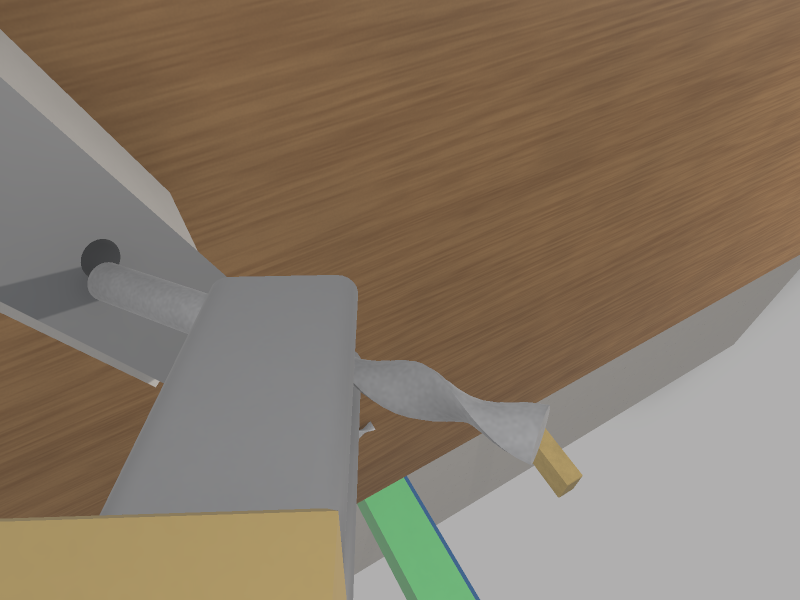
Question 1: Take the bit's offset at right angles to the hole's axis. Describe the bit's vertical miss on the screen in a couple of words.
Too far down

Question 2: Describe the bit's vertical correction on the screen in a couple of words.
Move it up

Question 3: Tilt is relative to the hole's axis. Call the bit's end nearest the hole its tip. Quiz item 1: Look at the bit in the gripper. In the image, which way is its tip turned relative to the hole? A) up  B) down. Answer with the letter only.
B

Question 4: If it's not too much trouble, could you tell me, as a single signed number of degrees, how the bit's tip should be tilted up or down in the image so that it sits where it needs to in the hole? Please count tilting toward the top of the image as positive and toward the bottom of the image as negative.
+1.8°

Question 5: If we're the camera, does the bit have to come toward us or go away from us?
toward us

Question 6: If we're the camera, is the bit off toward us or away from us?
away from us

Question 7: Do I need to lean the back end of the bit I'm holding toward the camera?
No.

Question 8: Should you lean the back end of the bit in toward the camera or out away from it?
away
